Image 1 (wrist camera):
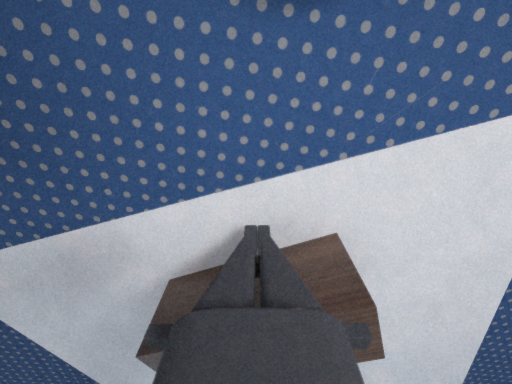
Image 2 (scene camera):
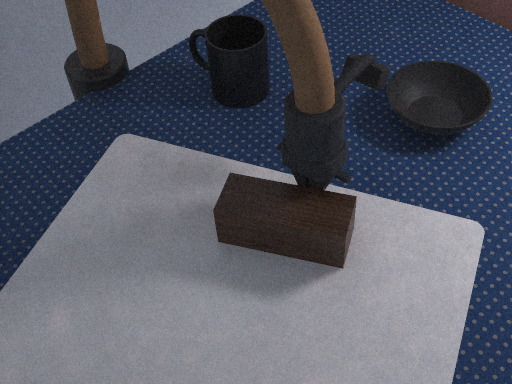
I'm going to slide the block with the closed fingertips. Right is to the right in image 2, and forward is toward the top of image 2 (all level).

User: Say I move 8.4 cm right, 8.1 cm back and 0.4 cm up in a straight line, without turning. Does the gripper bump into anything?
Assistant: Yes.
